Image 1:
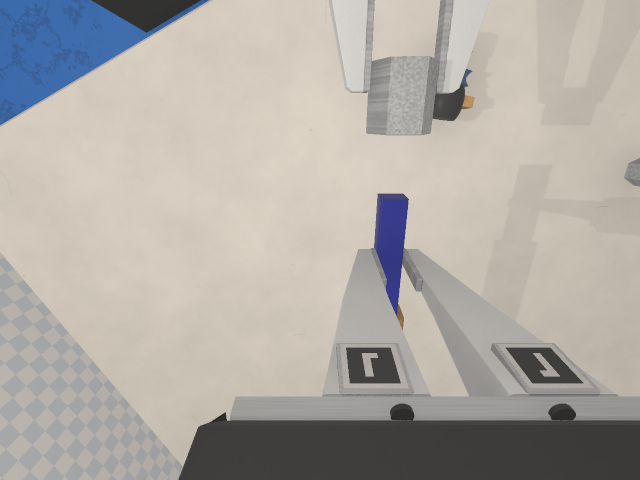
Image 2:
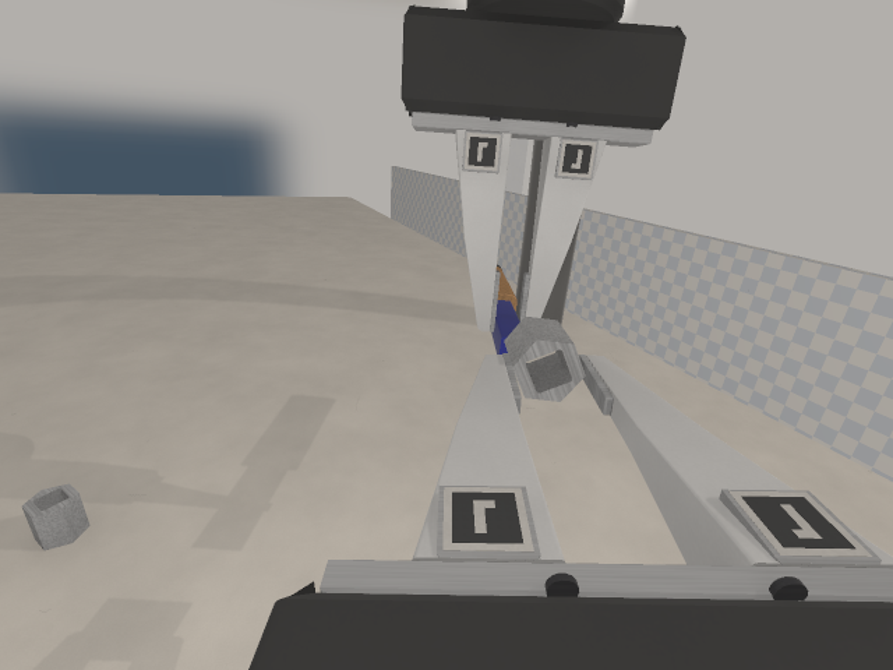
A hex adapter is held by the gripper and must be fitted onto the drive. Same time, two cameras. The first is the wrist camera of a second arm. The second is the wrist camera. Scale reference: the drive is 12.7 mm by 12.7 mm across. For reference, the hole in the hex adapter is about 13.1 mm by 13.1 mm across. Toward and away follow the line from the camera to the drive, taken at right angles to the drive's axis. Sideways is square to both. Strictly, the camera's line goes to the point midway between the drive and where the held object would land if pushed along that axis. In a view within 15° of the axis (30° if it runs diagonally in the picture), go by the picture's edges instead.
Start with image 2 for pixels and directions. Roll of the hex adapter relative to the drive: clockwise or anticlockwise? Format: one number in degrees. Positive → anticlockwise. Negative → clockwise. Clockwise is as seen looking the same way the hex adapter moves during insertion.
28

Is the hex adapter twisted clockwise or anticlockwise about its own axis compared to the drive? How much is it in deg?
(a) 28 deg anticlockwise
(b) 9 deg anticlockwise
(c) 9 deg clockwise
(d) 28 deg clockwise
a

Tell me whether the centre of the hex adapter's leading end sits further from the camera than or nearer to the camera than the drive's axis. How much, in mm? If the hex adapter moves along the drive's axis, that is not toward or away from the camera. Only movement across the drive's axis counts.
11.6 mm nearer
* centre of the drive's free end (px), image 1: (392, 196)
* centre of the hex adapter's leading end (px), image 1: (398, 133)
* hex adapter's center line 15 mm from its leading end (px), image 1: (401, 92)
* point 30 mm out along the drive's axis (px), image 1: (398, 129)
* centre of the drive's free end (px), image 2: (513, 350)
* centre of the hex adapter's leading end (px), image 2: (535, 344)
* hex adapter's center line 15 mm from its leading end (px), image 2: (543, 359)
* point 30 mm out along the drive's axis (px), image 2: (523, 378)
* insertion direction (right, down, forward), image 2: [0.01, -0.35, 0.94]
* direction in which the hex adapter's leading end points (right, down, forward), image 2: [0.01, -0.35, 0.94]
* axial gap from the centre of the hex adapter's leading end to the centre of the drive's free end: 29.0 mm
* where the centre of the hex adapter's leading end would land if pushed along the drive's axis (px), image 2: (524, 320)
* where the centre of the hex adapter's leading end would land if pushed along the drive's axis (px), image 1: (392, 204)
